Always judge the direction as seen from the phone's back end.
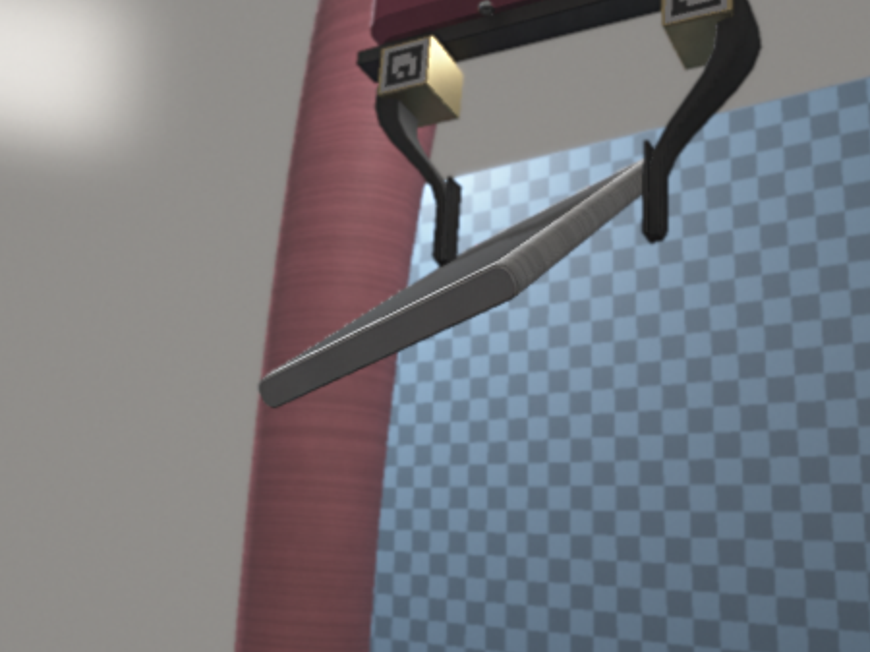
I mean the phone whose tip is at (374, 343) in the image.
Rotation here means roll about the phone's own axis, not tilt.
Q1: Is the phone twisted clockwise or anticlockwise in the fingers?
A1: Clockwise
